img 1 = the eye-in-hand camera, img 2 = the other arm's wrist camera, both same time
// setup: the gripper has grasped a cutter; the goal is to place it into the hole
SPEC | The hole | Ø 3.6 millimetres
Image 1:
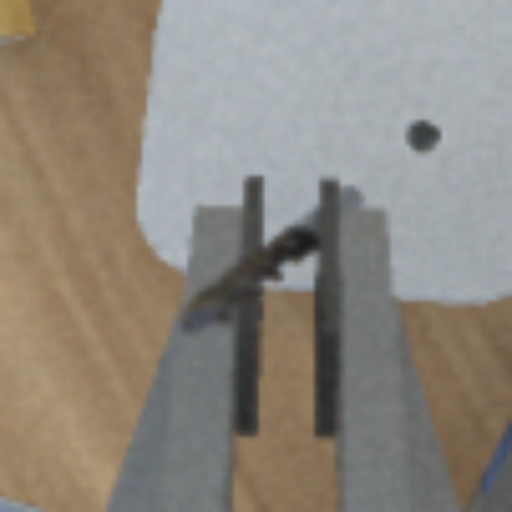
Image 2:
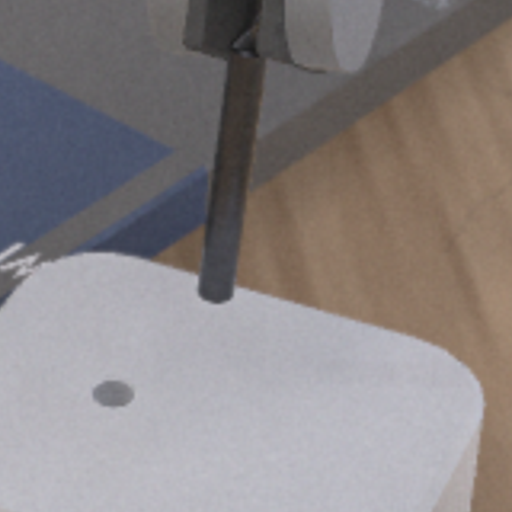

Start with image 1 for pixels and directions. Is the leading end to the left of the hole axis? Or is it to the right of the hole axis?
Left

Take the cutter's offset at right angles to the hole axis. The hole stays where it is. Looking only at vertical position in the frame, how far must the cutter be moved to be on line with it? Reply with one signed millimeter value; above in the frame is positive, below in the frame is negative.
+5.8 mm

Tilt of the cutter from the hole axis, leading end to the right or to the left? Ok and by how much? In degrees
4 degrees right
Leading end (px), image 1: (348, 200)
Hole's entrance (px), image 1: (423, 136)
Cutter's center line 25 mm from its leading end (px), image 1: (298, 241)
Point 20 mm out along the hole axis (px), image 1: (413, 160)
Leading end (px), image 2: (215, 294)
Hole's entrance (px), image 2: (113, 391)
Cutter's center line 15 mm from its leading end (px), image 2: (235, 151)
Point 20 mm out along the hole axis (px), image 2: (118, 201)
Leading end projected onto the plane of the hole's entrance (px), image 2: (211, 369)
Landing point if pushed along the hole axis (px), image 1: (355, 188)
